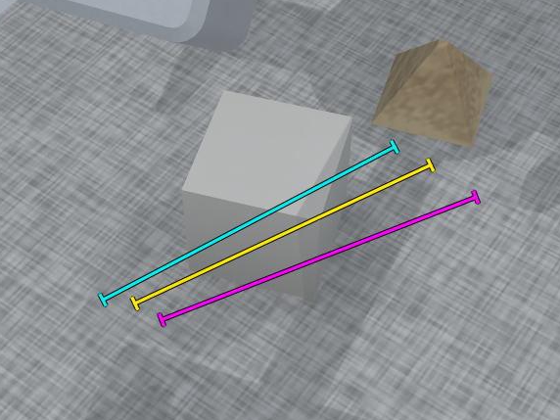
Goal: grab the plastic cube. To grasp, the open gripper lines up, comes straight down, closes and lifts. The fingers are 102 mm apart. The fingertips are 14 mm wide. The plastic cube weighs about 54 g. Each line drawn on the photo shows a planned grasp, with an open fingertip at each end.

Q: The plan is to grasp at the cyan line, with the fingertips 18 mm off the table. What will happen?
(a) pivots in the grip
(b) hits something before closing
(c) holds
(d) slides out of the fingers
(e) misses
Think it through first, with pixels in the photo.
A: Open fingertips: [102, 299] and [394, 146]
Way in: clear.
The fingers overlap it by 22 mm from their tips.
Width at the pads: 54 mm
Once gripped, the pads press on it about 10° from head-on.
Weight: about 54 g
Center of mass: [269, 195], 4 mm horizontally from the middle of where it's gripped
The pads can hold that.
Answer: c
